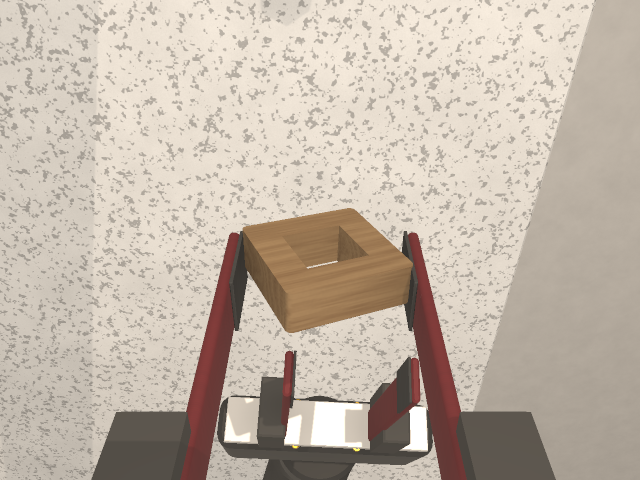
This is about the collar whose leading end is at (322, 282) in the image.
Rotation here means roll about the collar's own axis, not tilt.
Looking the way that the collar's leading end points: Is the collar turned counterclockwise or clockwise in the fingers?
counterclockwise
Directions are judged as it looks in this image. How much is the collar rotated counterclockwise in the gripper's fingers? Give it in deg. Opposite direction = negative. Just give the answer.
24.9
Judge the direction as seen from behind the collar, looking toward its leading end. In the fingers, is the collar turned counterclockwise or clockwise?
counterclockwise
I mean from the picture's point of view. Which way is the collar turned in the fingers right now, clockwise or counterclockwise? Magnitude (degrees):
counterclockwise, 24.9°
